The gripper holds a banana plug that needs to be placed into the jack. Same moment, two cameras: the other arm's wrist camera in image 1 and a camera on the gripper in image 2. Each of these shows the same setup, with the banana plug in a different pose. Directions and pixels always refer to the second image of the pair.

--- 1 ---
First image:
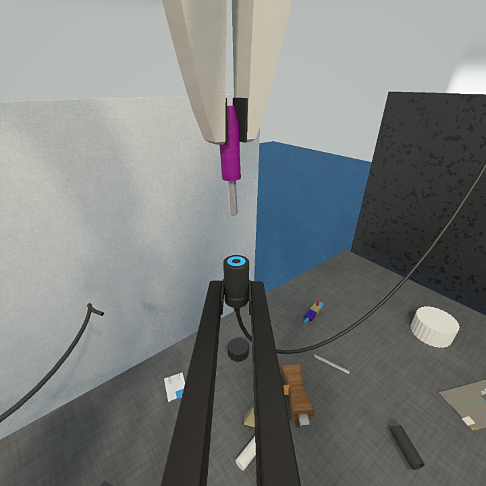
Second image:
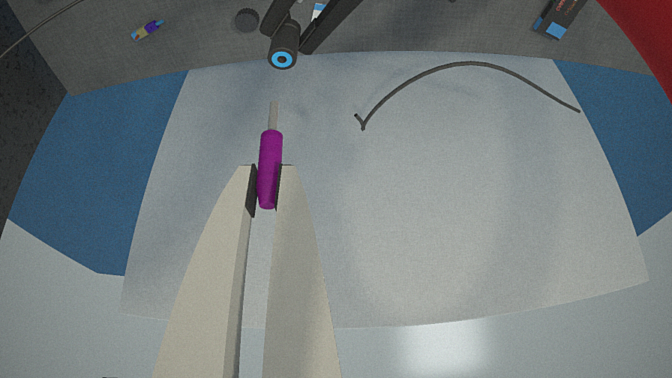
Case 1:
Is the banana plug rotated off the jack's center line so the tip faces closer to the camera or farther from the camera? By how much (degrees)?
farther, 1 degree
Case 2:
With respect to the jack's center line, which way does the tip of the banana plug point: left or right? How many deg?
left, 3 degrees
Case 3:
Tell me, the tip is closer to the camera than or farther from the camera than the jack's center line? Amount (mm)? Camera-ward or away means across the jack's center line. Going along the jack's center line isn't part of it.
farther, 2.9 mm
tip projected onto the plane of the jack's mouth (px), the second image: [281, 64]
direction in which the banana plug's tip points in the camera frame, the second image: [-0.05, -0.87, 0.49]

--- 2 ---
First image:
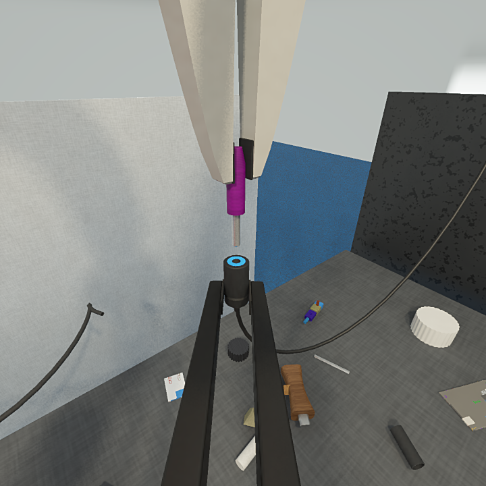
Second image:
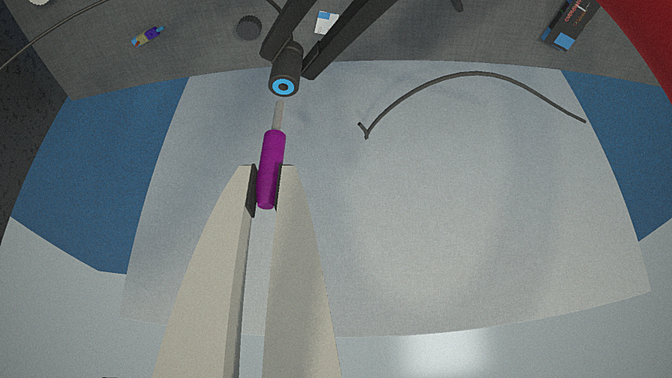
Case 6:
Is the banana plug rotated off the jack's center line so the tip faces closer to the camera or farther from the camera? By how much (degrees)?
0 degrees
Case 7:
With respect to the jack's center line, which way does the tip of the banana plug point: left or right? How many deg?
0 degrees
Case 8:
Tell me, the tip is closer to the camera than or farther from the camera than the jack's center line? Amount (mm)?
0.0 mm
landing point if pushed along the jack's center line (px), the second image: [283, 86]
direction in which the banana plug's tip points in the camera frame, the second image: [0.02, -0.87, 0.49]

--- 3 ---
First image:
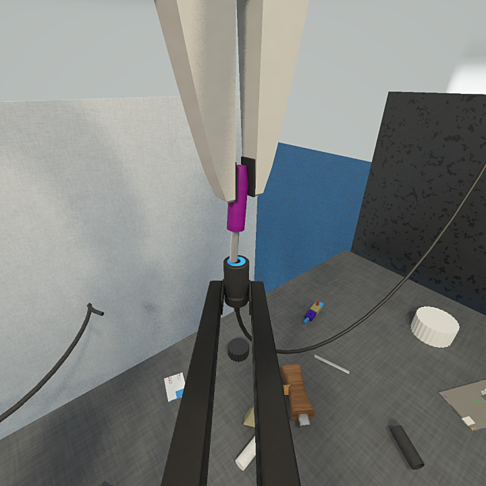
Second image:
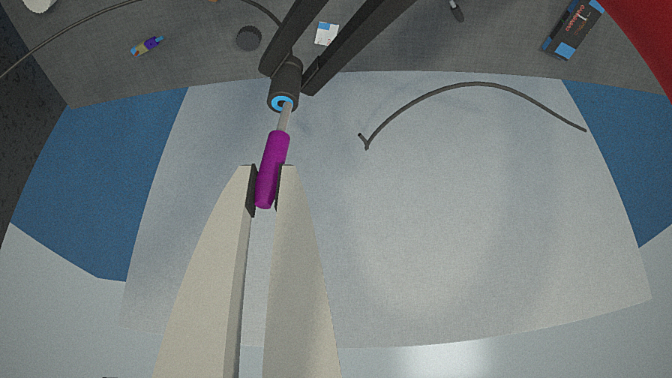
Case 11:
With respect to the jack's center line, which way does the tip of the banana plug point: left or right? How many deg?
right, 5 degrees
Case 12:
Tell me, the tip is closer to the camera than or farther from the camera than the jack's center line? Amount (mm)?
closer, 2.2 mm
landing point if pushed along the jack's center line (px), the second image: [288, 101]
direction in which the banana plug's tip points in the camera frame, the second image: [0.10, -0.86, 0.51]

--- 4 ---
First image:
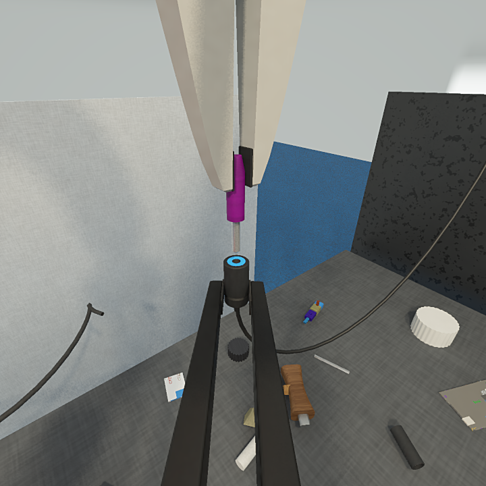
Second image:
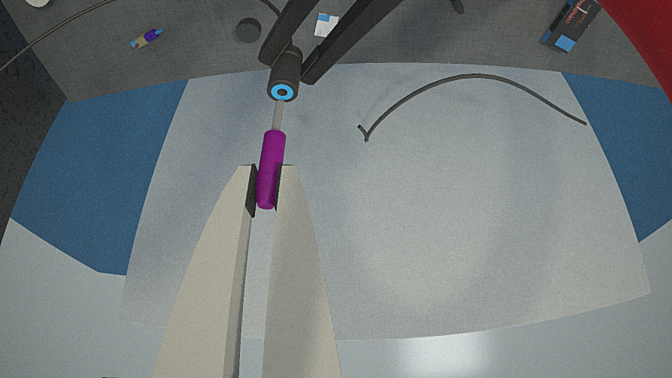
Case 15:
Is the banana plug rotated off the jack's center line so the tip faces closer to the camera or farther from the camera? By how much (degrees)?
0 degrees
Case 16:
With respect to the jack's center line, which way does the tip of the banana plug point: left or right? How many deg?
0 degrees
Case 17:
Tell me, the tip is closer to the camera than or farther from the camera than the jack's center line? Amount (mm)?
farther, 0.1 mm
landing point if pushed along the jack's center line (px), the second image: [282, 92]
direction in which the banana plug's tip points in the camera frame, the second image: [0.02, -0.87, 0.49]
